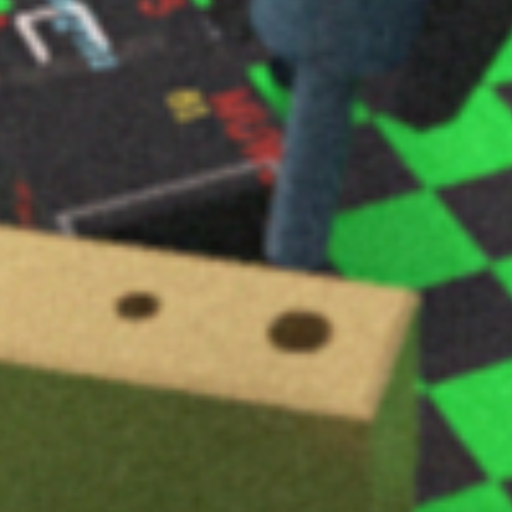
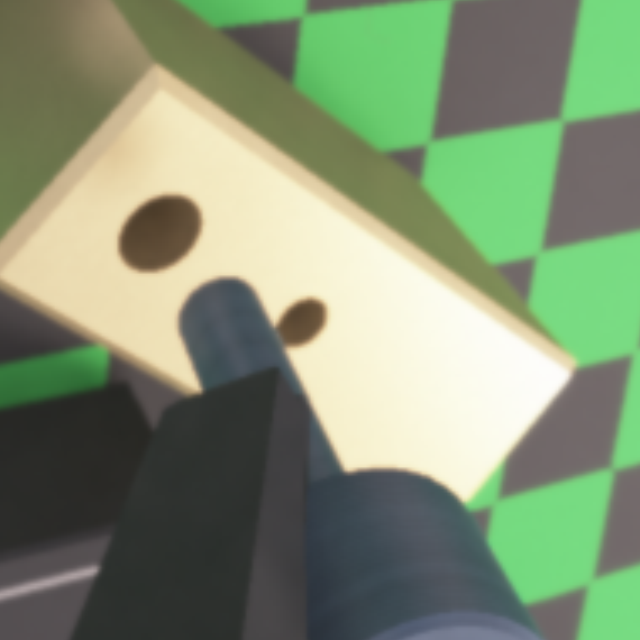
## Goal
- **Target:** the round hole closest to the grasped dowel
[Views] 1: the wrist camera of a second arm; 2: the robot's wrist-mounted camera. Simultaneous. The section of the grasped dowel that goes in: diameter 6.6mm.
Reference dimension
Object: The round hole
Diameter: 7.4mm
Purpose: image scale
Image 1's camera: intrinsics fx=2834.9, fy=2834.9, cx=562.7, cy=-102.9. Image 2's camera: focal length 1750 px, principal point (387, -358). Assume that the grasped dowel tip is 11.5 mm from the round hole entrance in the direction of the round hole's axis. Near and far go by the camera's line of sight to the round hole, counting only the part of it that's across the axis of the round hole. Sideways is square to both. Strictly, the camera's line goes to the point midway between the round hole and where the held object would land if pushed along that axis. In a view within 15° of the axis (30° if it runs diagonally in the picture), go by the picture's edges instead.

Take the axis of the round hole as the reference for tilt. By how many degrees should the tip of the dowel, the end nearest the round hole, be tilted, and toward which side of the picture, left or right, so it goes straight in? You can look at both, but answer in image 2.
5° to the left

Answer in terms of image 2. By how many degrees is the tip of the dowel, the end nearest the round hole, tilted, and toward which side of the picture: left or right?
5° to the right

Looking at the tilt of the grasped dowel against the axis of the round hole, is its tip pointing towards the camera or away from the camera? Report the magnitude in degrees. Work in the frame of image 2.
away, 7 degrees

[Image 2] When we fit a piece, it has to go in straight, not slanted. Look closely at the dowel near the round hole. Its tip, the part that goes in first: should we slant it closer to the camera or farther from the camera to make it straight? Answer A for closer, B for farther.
A
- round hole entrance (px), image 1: (300, 331)
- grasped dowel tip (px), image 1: (296, 251)
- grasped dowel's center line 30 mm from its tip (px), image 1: (339, 21)
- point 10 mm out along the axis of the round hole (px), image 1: (299, 259)
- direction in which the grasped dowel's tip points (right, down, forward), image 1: [-0.19, 0.84, 0.51]
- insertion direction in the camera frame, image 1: [-0.04, 0.85, 0.52]
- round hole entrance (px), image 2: (160, 233)
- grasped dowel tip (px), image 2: (219, 315)
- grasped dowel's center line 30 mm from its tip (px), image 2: (347, 600)
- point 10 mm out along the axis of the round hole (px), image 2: (206, 308)
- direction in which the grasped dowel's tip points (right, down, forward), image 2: [-0.34, -0.22, 0.91]
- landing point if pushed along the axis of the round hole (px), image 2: (166, 229)
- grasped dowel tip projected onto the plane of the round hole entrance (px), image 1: (297, 334)

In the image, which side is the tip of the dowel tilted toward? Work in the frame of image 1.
Left

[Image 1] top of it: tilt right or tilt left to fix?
left
